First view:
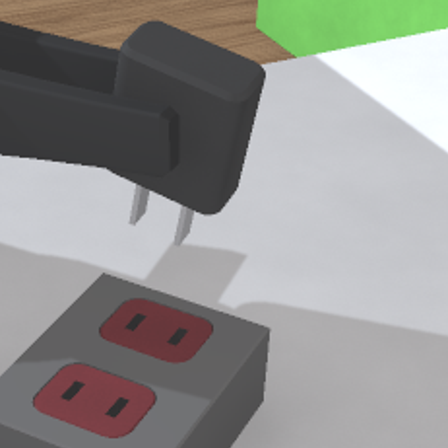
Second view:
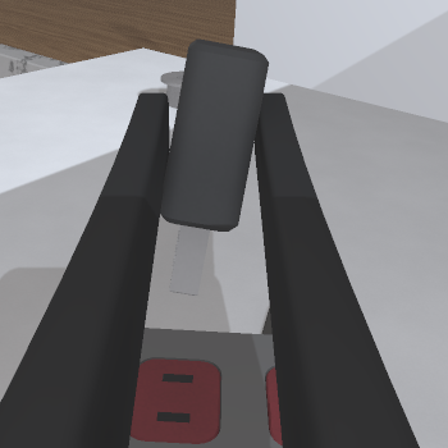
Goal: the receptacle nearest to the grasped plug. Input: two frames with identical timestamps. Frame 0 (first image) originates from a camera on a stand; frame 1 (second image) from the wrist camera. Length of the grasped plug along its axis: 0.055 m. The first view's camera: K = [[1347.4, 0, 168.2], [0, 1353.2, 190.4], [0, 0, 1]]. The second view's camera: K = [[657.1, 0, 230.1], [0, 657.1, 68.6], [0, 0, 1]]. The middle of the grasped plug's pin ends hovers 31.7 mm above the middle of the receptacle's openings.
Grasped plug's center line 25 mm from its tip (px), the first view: (174, 154)
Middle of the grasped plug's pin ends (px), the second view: (184, 281)
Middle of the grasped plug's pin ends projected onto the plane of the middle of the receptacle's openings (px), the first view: (154, 329)
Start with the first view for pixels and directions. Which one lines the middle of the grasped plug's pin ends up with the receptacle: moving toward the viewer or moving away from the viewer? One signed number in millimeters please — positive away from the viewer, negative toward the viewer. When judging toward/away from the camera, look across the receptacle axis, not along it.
0.4
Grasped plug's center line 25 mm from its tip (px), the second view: (203, 175)
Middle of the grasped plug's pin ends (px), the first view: (159, 229)
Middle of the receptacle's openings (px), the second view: (175, 396)
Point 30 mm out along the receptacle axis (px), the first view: (160, 233)
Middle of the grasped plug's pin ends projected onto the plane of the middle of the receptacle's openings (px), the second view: (177, 397)
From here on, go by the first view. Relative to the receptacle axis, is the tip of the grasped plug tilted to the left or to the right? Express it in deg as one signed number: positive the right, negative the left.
-7
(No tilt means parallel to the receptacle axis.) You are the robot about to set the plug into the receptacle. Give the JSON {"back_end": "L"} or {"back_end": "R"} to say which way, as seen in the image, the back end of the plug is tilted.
{"back_end": "R"}
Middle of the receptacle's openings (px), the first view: (156, 329)
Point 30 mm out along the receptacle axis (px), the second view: (181, 287)
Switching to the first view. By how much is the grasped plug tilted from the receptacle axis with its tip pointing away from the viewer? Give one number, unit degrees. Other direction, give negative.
11
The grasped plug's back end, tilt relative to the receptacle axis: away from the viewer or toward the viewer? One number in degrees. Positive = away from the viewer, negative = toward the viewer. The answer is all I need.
-11
